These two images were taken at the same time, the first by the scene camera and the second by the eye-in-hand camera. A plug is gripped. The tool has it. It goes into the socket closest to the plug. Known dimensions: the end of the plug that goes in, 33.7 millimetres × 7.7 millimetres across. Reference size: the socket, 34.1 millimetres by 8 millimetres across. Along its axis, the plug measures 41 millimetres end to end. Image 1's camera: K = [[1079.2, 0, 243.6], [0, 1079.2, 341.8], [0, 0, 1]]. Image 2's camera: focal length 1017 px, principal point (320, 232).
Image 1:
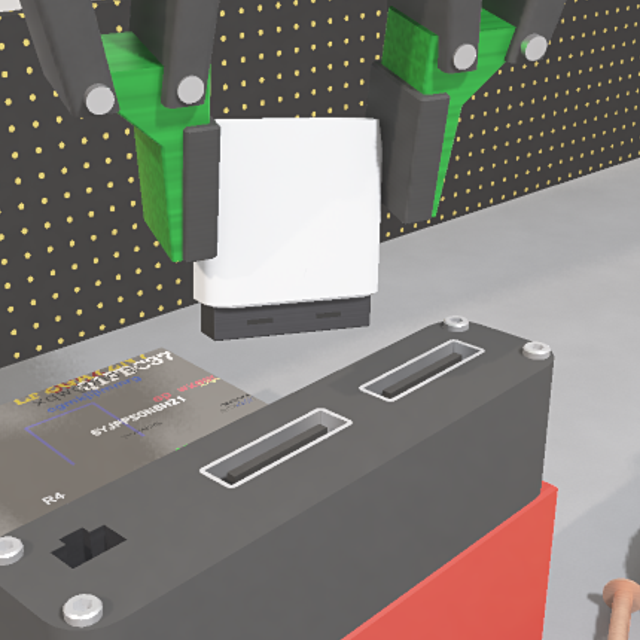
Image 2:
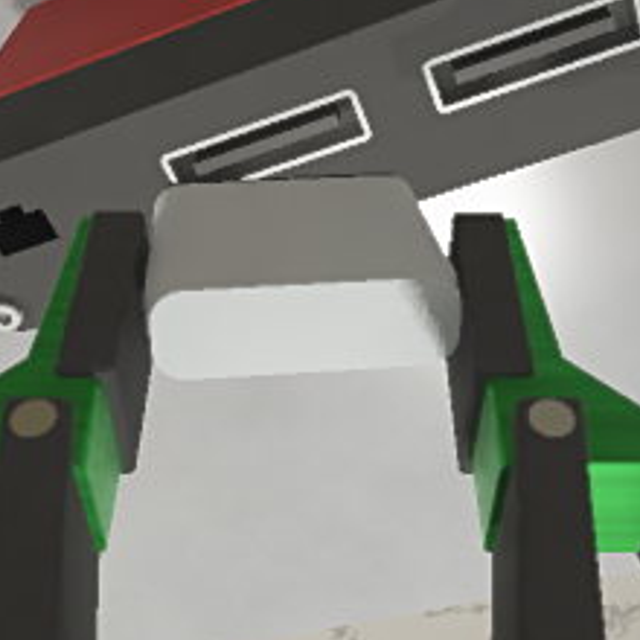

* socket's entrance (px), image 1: (278, 445)
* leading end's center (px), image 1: (286, 329)
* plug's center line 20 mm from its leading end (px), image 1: (288, 229)
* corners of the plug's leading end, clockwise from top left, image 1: (200, 332), (352, 318), (370, 326), (214, 341)
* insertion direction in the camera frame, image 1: [0.03, 0.91, 0.42]
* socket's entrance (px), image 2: (265, 147)
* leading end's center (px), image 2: (282, 200)
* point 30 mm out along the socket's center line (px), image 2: (256, 239)
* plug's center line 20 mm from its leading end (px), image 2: (292, 254)
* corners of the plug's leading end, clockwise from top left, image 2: (168, 181), (392, 171), (391, 218), (171, 229)
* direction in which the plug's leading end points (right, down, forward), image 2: [-0.11, -0.39, 0.92]
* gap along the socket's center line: 24.1 mm
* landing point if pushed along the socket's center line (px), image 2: (286, 130)
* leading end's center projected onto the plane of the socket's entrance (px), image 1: (288, 434)
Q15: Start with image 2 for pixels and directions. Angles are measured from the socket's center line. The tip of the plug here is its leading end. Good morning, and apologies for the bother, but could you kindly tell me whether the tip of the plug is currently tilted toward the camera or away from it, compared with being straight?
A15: Away
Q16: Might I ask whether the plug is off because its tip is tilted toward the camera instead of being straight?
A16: No
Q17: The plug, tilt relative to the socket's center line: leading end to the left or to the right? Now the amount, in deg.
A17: left, 5°
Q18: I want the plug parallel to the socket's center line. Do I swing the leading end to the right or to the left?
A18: right
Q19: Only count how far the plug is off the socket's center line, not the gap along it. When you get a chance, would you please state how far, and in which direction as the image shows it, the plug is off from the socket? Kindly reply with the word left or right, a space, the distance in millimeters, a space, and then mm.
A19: right 3.4 mm
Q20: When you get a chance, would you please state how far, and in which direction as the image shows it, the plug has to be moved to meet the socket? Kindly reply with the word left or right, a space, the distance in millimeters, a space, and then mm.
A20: left 3.4 mm
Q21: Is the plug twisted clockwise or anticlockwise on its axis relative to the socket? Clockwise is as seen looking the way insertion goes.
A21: clockwise
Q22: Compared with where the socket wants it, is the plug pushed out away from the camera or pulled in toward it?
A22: Pulled in
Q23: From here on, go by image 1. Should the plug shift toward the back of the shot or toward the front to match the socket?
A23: Toward the front
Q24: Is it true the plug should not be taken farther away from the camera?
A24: Yes
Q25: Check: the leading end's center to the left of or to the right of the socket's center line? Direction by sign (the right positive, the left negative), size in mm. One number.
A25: 2.1
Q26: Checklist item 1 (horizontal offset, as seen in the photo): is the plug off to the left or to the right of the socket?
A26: Right
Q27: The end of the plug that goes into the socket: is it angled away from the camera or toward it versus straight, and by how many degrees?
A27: Toward the camera, 10°
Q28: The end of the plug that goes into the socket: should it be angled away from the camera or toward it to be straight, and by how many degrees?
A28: Away from the camera, 10°
